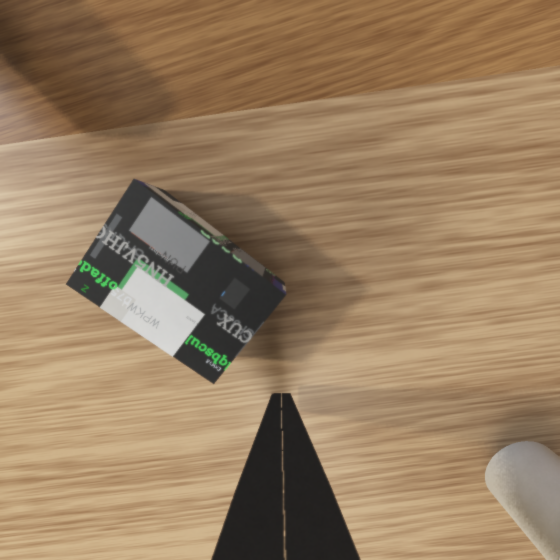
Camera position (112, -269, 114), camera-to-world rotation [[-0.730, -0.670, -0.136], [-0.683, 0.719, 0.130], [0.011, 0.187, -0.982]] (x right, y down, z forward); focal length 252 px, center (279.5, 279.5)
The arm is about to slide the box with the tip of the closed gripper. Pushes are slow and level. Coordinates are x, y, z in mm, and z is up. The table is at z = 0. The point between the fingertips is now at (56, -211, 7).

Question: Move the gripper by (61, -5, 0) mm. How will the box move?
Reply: It slides, and turns clockwise by about 20° (seen from above).

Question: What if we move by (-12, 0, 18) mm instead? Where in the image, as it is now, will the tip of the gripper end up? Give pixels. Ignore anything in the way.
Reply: (303, 451)

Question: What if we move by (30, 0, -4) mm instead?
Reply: (235, 360)
